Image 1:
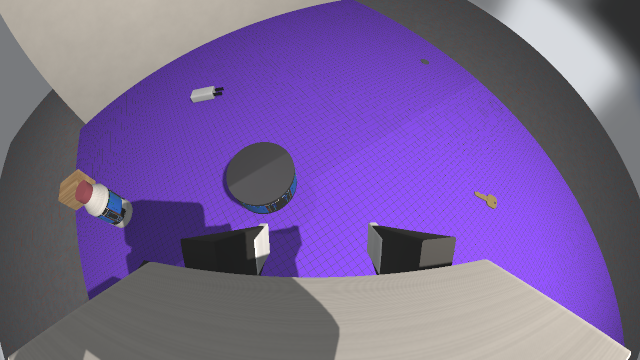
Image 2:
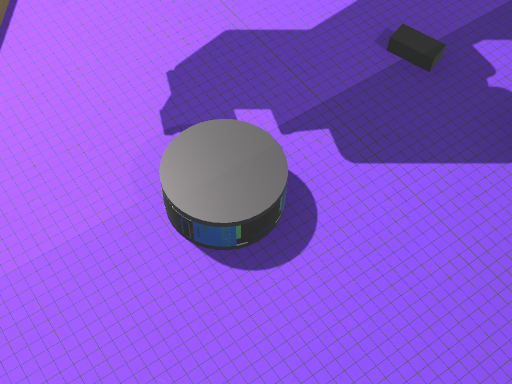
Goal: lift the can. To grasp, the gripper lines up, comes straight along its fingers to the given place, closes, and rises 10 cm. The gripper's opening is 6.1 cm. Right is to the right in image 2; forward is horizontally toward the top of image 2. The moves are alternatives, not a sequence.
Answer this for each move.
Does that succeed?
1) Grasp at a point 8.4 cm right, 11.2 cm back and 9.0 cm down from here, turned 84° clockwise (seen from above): No.
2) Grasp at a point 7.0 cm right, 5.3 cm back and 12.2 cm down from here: No.
